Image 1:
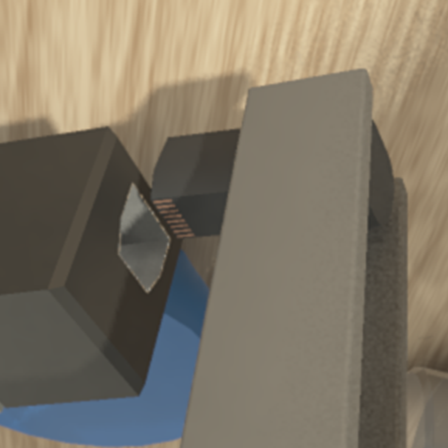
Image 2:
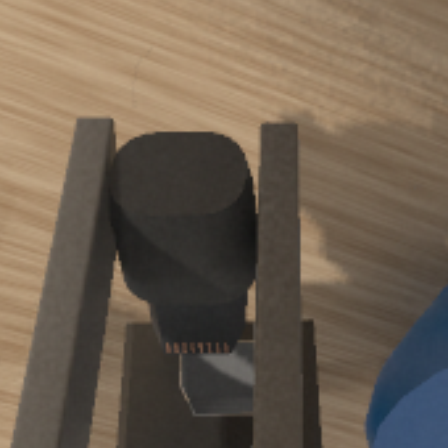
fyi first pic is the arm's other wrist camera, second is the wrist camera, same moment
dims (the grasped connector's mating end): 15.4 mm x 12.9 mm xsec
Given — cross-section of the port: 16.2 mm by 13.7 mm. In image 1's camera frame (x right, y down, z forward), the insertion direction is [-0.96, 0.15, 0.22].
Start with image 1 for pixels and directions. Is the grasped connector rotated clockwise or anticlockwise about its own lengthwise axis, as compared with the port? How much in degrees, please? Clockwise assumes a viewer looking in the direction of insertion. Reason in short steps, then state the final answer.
Across its leading end, its midline runs from [163, 219] to [184, 166]
Matched to the port, that would run from [163, 220] to [183, 165]
So it's rolled about 2° clockwise
So: clockwise, 2°

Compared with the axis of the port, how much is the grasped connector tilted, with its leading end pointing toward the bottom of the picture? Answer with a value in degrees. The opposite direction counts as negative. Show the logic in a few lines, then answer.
Leading end at [174, 192]
30 mm back along its center line: [326, 176]
If it were straight, that would be at [331, 170]
The difference has a component of 5.3 px toward the bottom of the picture
At about 5.79 px/mm, that's 5.3 / 5.79 = 0.9 mm
Its tail end leans asin(0.9 / 30) = 2° that way, so its leading end points toward the top of the picture
So: -2

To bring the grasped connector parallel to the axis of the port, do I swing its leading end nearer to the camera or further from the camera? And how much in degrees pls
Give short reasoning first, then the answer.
Leading end at [174, 192]
30 mm back along its center line: [326, 176]
If it were straight, that would be at [331, 170]
The difference has a component of 4.1 px nearer to the camera
At about 1.67 px/mm, that's 4.1 / 1.67 = 2.5 mm
Its tail end leans asin(2.5 / 30) = 5° that way, so its leading end points further from the camera
So: nearer, 5°

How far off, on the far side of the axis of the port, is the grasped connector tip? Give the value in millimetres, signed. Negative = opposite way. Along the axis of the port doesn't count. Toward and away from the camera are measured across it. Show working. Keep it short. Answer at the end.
Image 1: leading end at [174, 192], port at [142, 242]
Image 2: leading end at [200, 320], port at [230, 376]
Let g be the gap along the axis, d the offset away from image 1's camera, and s the offset downward in image 1
s ≈ -8.2 mm
In image 1 it looks 6.3 mm out along the axis: 0.88 g + 0.47 d + 0.01 s = 6.3
In image 2 it looks -4.7 mm across the axis (right is positive): 0.76 d + 0.65 s = -4.7
Solving: g = 6.8 mm, d = 0.8 mm
So: 0.8
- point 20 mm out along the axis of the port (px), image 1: [245, 229]
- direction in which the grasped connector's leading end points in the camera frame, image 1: [-0.94, 0.12, 0.31]
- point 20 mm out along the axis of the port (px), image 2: [228, 303]
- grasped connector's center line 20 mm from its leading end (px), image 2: [189, 250]
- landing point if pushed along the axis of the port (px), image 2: [201, 344]
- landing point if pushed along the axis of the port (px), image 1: [139, 197]

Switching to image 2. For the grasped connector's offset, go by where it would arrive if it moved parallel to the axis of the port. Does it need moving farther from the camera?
No.

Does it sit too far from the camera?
Yes.
